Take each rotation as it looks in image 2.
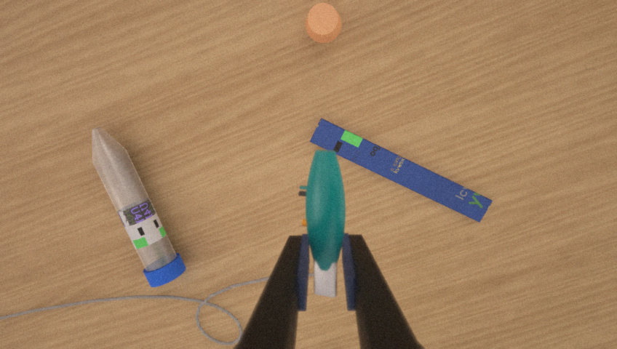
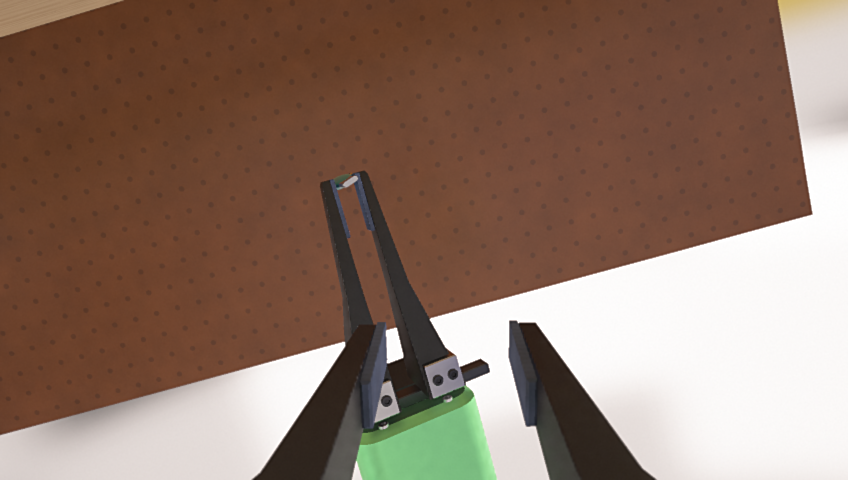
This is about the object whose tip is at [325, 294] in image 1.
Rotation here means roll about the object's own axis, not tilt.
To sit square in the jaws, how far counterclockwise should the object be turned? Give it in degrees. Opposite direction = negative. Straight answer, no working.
-18

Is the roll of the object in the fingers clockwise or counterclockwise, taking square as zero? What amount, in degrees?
18° counterclockwise
